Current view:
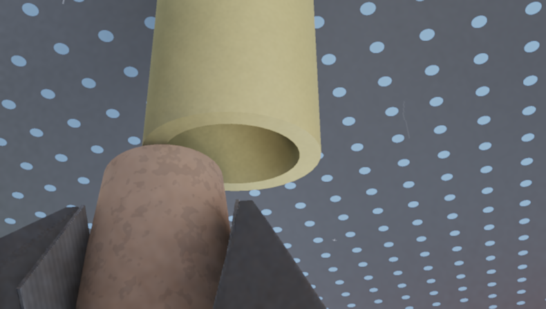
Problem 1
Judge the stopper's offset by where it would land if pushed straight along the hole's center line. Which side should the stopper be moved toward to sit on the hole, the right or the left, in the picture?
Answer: right

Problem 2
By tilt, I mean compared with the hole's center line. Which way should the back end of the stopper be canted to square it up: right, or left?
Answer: It should be canted left.

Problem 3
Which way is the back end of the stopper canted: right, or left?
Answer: It's canted right.

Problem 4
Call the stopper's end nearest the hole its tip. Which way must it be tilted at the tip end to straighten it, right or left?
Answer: right

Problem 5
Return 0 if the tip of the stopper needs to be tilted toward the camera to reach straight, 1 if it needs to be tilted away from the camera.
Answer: 0

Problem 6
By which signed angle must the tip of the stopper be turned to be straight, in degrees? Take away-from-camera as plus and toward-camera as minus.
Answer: -12°

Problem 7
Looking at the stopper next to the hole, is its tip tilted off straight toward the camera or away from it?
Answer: Its tip is tilted off away from the camera.

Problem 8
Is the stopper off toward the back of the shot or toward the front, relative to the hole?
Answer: Toward the back

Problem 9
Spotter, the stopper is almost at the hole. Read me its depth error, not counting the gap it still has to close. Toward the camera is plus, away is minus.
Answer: -4.9 mm

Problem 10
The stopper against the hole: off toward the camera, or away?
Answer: away
